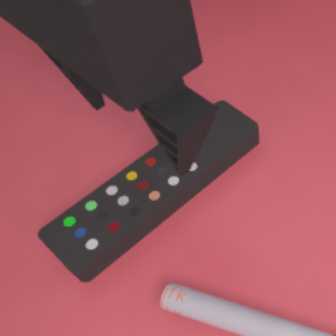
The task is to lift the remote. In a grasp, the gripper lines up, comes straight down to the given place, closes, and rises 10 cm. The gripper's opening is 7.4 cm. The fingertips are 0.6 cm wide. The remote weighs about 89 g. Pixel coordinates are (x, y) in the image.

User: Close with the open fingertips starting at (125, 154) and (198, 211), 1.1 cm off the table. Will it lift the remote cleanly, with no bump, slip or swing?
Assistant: Yes
